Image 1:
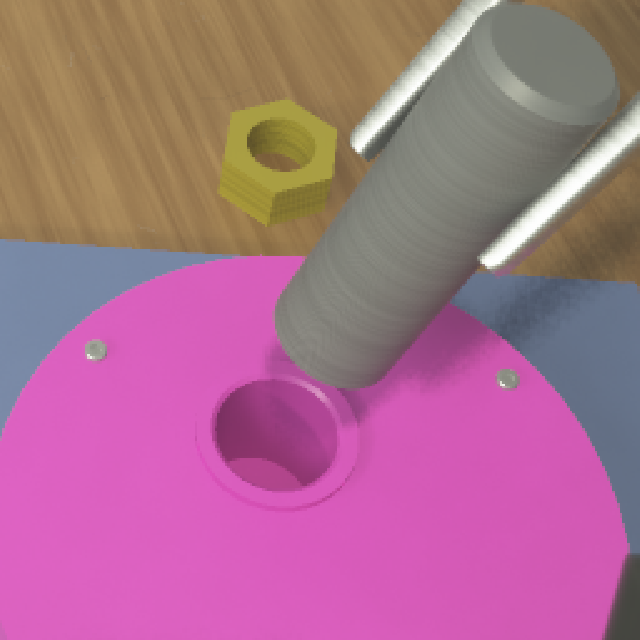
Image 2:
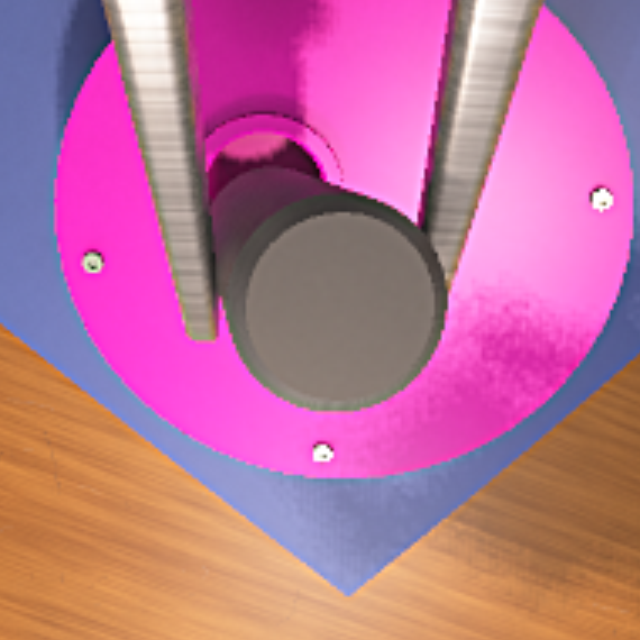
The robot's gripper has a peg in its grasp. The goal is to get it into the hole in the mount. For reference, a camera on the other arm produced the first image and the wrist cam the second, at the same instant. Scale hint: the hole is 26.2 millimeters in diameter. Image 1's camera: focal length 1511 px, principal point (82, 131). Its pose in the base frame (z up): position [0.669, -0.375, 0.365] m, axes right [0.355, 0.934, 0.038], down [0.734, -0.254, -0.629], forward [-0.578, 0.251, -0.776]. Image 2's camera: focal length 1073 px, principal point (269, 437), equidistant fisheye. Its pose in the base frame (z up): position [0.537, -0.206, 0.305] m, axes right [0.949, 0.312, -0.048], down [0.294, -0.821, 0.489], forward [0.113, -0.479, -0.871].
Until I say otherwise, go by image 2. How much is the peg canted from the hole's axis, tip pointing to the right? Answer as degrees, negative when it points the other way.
-5.8
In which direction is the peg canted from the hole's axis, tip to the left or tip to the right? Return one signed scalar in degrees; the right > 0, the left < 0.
-5.8
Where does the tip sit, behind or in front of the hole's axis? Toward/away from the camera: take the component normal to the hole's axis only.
in front
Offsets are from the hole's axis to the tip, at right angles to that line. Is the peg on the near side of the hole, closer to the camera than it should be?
Yes
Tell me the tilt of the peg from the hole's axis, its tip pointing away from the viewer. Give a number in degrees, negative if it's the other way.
13.9
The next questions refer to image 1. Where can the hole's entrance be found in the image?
(277, 430)
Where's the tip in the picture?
(330, 337)
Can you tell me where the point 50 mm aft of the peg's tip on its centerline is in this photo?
(453, 181)
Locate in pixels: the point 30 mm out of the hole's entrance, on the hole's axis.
(298, 358)
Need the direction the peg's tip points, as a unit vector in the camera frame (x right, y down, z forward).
[-0.29, 0.63, 0.72]
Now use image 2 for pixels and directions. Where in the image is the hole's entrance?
(264, 191)
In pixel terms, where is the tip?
(271, 233)
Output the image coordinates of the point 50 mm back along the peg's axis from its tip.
(304, 269)
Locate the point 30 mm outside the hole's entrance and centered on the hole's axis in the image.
(255, 235)
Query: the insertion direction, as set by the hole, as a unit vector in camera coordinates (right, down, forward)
[0.05, -0.49, 0.87]
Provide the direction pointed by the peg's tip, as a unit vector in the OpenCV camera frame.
[-0.09, -0.28, 0.95]
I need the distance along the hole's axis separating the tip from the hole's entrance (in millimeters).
39 mm
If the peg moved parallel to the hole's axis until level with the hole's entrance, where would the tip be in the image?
(279, 177)
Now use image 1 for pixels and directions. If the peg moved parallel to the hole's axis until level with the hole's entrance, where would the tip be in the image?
(299, 433)
